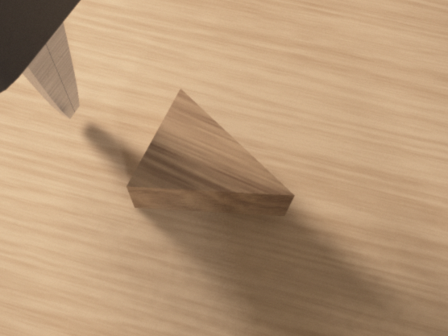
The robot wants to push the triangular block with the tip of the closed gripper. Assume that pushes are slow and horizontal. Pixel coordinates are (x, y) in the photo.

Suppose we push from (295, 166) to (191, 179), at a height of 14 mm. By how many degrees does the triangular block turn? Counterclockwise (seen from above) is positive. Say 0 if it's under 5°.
-45
